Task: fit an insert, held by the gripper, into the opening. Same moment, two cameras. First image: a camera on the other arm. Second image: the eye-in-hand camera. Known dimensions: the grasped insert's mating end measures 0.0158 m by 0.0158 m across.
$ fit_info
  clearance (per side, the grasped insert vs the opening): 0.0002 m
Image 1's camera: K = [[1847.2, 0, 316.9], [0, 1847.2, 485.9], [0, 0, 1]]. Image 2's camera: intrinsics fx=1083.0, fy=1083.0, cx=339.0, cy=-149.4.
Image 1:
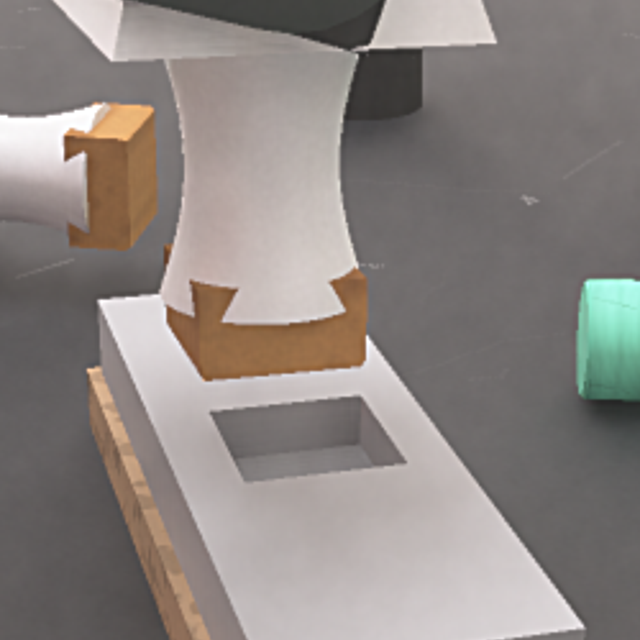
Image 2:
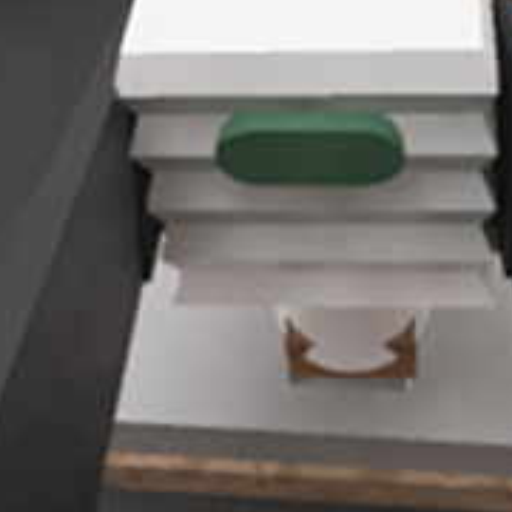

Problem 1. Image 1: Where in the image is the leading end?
[263, 348]
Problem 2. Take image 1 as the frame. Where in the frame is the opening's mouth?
[305, 436]
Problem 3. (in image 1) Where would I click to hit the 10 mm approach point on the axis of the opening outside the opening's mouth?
[306, 344]
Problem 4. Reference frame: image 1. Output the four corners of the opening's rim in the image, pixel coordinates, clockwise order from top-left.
[208, 411], [360, 395], [408, 463], [244, 482]
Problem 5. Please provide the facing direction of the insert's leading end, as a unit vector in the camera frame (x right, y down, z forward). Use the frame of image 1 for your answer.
[0.00, 0.92, 0.40]
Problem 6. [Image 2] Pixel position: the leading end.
[356, 321]
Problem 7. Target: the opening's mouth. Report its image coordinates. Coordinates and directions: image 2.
[350, 330]
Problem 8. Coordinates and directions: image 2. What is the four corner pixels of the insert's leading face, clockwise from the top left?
[303, 269], [413, 270], [413, 378], [294, 377]
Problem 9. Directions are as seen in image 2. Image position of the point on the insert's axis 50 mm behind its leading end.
[326, 60]
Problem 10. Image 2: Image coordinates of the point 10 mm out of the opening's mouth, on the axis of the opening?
[350, 291]
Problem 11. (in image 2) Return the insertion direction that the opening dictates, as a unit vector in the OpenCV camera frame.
[0.00, 0.79, 0.61]
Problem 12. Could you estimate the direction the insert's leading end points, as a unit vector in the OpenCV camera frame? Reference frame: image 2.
[0.07, 0.80, 0.59]
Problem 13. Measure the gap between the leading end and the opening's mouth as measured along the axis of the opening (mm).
10.5 mm
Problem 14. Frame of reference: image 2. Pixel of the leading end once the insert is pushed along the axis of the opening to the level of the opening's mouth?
[355, 361]
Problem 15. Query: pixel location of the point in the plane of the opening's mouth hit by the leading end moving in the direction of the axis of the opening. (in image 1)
[264, 446]
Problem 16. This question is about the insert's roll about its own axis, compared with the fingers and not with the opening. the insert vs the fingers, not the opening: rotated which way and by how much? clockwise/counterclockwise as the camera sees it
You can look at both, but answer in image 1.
clockwise, 4°
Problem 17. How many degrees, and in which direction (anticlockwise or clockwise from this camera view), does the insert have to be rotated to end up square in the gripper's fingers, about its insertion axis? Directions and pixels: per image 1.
4°, anticlockwise
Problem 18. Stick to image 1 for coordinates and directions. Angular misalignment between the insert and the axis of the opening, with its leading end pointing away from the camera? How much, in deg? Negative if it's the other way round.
-4
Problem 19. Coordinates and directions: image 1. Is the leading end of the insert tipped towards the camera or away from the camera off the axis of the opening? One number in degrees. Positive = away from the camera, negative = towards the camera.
-4
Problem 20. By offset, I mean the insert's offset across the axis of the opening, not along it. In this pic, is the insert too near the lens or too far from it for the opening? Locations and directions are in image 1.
Too near
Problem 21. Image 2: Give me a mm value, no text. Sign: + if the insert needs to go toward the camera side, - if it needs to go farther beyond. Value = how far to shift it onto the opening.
-4.5
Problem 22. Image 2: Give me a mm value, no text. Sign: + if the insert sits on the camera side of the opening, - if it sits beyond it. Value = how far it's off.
4.5
